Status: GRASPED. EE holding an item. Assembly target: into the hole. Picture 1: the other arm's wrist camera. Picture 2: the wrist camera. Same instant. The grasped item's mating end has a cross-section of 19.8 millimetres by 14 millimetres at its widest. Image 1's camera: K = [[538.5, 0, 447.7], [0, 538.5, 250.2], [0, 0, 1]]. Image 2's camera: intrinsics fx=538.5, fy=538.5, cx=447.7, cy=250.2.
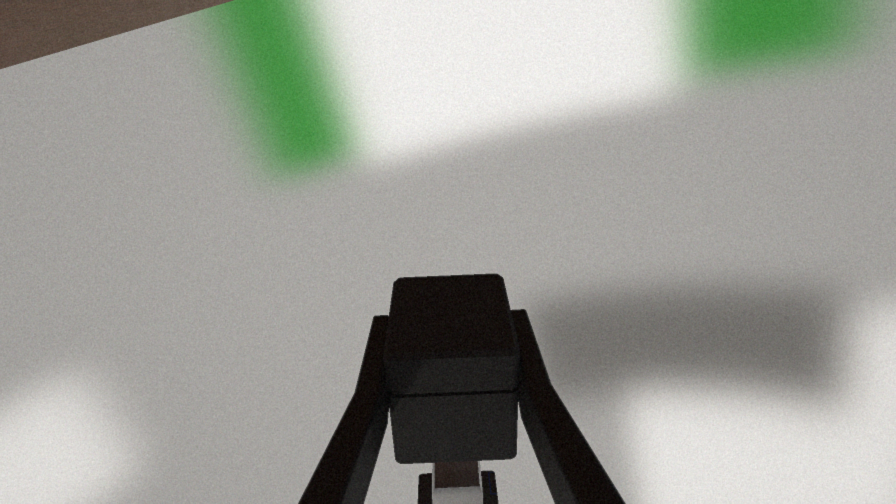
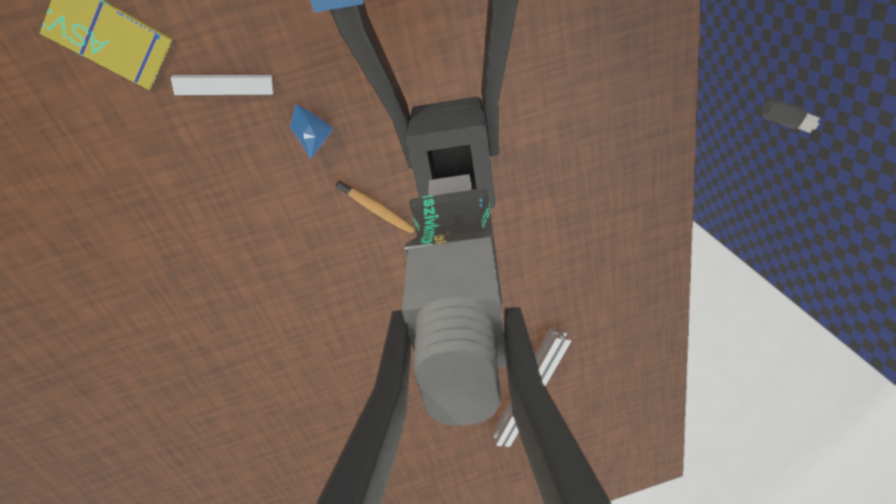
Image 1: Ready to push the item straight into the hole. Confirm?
Yes. It's lined up and straight, so push it straight in.
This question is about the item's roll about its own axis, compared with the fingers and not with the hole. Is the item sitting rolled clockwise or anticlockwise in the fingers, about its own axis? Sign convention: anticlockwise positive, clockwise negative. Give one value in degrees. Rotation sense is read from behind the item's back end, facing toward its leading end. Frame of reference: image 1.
7
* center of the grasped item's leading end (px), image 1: (456, 461)
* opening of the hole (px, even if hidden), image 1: (453, 410)
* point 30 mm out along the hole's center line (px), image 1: (457, 486)
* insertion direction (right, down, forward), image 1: [-0.04, -0.89, -0.45]
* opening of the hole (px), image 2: (452, 174)
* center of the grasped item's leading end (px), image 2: (453, 199)
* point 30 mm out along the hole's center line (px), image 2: (453, 214)
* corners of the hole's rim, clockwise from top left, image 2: (426, 150), (470, 144), (478, 196), (436, 202)
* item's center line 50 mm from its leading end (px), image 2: (455, 287)
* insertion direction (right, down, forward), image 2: [0.00, -0.58, 0.82]
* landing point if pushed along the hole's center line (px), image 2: (452, 174)
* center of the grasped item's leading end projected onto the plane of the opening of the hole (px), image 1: (453, 410)
